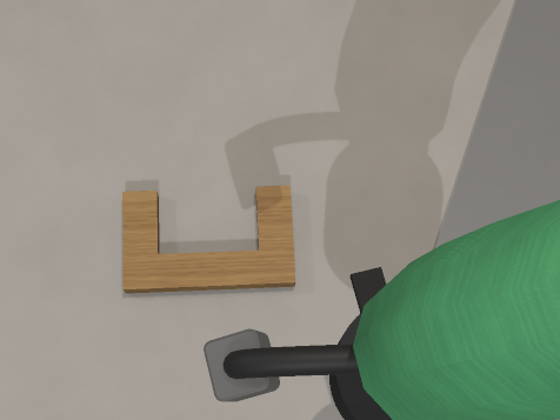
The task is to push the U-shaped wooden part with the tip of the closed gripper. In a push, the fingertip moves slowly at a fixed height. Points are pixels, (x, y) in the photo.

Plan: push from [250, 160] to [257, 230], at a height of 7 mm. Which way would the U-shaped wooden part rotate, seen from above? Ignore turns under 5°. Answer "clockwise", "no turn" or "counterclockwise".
clockwise
